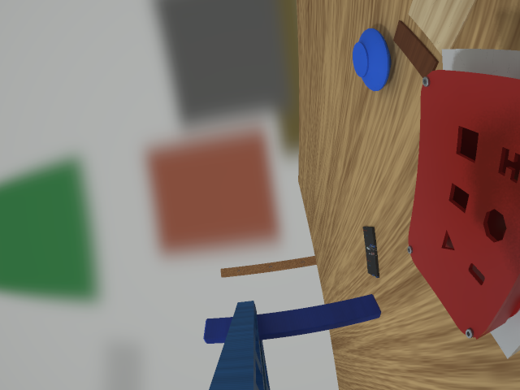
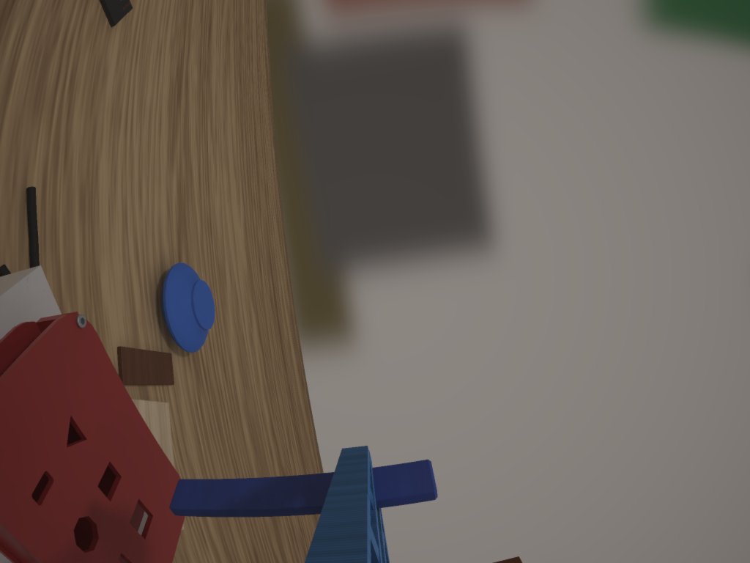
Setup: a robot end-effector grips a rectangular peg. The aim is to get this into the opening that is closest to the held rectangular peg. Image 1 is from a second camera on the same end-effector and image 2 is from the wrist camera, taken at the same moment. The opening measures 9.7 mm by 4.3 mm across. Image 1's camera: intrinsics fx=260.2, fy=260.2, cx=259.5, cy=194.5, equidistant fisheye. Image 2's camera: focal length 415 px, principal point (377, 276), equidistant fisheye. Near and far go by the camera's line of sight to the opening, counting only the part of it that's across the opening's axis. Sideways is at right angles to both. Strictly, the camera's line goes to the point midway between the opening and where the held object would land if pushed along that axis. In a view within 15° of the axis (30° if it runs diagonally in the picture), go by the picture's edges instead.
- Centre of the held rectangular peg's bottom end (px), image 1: (376, 305)
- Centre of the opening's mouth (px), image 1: (476, 274)
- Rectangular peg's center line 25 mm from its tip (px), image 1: (301, 321)
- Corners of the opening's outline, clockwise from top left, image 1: (471, 262), (485, 277), (481, 286), (467, 270)
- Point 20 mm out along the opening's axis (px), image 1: (437, 289)
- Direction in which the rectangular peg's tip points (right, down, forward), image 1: [0.99, -0.14, -0.03]
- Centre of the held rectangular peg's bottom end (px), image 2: (175, 497)
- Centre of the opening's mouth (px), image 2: (43, 488)
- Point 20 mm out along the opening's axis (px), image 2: (94, 495)
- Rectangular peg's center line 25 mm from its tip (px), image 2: (282, 496)
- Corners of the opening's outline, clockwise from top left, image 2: (46, 469), (54, 480), (40, 506), (31, 496)
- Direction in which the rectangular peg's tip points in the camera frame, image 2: [-0.99, 0.15, 0.01]
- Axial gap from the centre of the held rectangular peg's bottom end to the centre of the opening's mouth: 43.8 mm
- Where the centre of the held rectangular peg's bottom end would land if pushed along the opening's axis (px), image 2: (45, 485)
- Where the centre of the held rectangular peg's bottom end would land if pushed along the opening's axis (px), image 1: (474, 272)
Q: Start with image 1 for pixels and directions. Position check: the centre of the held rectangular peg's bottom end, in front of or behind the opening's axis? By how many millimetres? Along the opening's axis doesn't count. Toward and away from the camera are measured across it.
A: 0.6 mm behind
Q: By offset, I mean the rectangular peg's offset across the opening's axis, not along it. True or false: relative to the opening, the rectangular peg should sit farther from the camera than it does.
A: False
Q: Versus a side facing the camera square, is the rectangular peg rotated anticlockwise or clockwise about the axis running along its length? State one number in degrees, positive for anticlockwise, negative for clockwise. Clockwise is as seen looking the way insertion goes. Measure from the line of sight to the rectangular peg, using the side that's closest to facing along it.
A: +36
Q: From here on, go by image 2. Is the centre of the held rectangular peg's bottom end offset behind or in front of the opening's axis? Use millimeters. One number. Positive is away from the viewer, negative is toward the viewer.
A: +0.6
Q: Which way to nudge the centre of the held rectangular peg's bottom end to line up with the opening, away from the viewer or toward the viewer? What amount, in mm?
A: 0.6 mm toward
